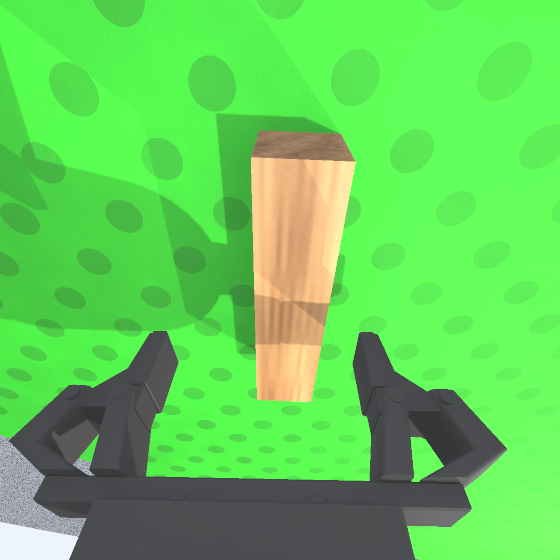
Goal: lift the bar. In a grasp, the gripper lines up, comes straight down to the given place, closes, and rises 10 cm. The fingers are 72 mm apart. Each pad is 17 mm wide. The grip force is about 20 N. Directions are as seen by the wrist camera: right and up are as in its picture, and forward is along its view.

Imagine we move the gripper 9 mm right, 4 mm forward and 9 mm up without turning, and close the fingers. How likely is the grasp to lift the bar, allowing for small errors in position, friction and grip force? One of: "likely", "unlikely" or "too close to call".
too close to call
